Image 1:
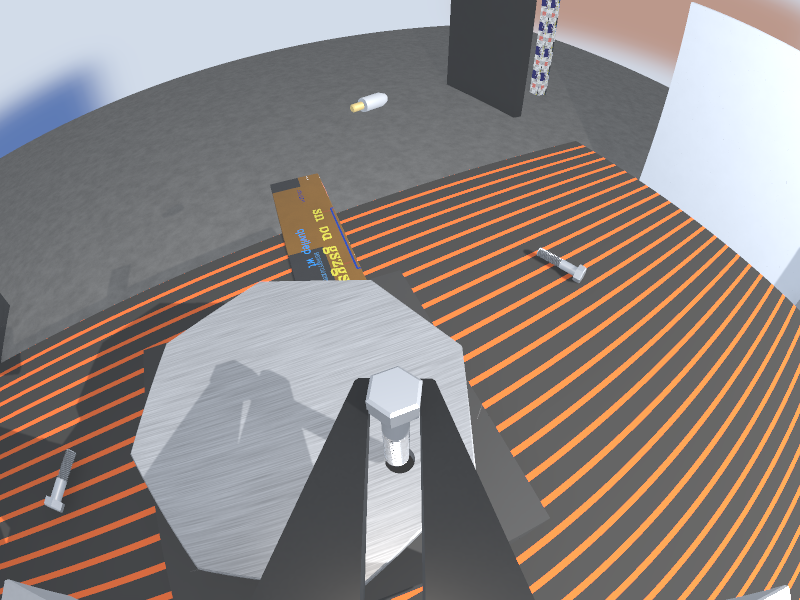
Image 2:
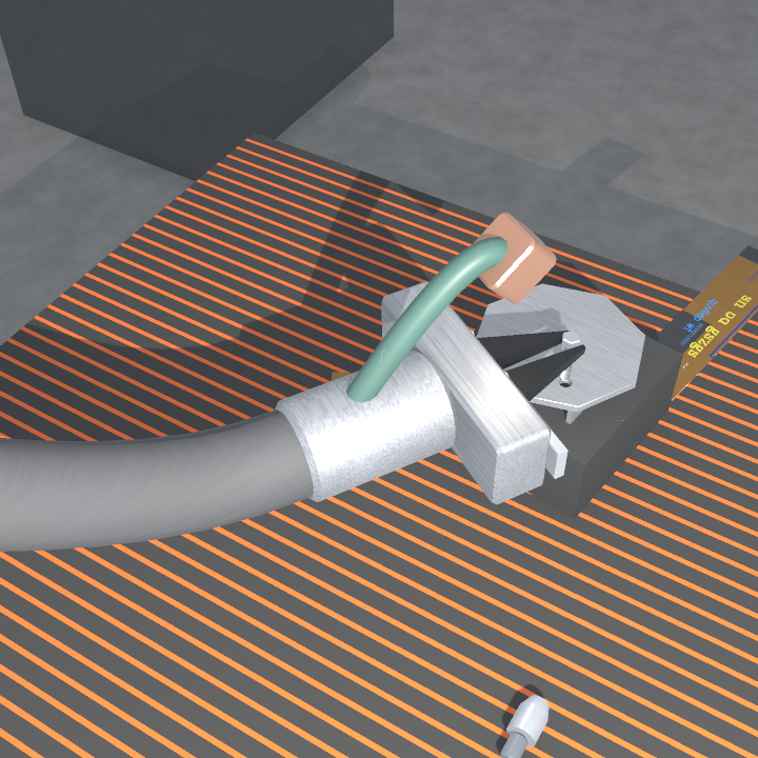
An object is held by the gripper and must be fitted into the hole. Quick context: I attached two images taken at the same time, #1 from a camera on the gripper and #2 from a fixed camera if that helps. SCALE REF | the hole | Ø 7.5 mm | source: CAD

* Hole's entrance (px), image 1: [399, 459]
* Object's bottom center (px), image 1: [397, 455]
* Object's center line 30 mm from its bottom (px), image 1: [394, 394]
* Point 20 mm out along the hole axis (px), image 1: [399, 425]
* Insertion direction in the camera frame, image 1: [0.00, 0.67, 0.74]
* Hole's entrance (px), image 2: [565, 382]
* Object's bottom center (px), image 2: [565, 377]
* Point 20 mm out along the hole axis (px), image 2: [569, 357]
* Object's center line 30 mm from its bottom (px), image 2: [571, 338]
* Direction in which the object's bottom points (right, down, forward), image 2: [0.01, 0.69, 0.72]
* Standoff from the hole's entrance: 4 mm
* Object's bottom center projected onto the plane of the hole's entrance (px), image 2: [564, 381]
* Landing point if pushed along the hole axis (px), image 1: [397, 460]
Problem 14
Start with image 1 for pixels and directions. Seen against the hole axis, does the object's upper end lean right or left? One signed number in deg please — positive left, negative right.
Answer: 0
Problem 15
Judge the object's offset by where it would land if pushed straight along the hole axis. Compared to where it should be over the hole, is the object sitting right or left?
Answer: left
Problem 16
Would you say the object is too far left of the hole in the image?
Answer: Yes
